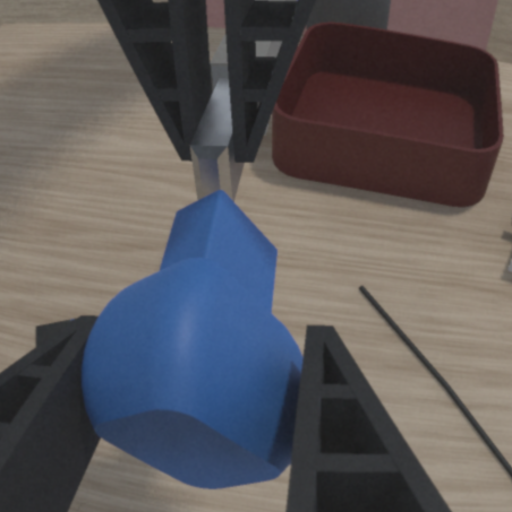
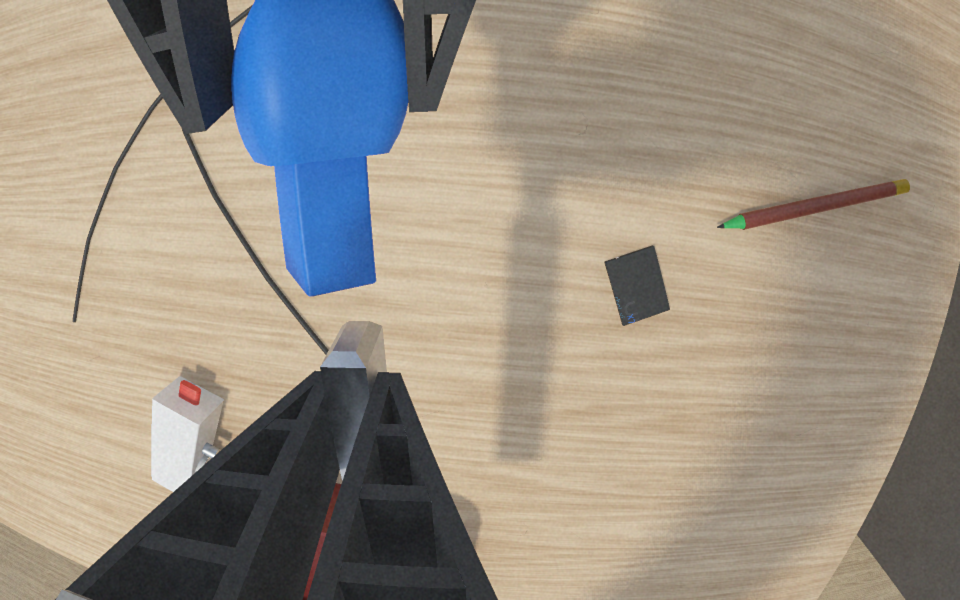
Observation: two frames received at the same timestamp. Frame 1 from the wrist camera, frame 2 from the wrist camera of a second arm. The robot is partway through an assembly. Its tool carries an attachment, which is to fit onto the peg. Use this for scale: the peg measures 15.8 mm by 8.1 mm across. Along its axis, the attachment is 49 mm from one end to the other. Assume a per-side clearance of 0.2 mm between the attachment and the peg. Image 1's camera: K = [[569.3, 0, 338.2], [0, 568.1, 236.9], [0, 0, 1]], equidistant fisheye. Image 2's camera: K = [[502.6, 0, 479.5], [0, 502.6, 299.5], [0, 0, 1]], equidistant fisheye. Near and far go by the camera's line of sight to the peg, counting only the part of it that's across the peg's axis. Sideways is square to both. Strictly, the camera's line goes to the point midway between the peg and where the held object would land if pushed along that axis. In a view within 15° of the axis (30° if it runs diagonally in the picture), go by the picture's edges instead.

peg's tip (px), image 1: [210, 181]
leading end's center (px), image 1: [227, 231]
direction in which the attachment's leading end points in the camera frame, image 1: [0.00, -0.70, 0.71]
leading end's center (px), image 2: [328, 275]
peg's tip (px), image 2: [351, 335]
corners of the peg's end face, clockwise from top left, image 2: [348, 320], [369, 320], [355, 351], [332, 351]
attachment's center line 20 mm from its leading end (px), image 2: [316, 166]
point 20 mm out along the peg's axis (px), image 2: [340, 226]
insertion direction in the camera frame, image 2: [0.00, 0.92, 0.40]
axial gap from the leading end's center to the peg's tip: 9.3 mm
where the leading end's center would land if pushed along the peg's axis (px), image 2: [333, 321]
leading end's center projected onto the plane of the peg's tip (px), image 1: [234, 203]

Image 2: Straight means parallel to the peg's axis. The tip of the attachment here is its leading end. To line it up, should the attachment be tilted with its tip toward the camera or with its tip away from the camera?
Tilt it 3° with its tip away from the camera.

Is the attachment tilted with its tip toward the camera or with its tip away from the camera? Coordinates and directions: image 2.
It's tilted 3° with its tip toward the camera.

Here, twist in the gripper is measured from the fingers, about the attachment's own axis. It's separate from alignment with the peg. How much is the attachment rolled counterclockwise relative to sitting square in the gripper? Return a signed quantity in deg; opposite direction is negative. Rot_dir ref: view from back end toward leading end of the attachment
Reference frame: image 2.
30

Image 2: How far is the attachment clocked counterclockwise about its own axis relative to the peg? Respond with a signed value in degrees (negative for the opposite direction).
32

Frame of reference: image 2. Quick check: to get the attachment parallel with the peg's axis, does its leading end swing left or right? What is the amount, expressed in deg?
1° left

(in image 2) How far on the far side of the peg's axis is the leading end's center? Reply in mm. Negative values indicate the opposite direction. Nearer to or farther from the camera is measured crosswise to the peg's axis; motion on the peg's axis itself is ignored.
6.9

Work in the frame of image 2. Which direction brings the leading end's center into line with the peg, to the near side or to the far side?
near side

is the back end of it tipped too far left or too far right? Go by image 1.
right

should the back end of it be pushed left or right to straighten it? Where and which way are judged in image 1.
left

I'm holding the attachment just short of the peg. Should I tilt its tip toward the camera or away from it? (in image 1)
Away from the camera.

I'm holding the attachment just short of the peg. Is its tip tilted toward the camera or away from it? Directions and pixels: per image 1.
Toward the camera.
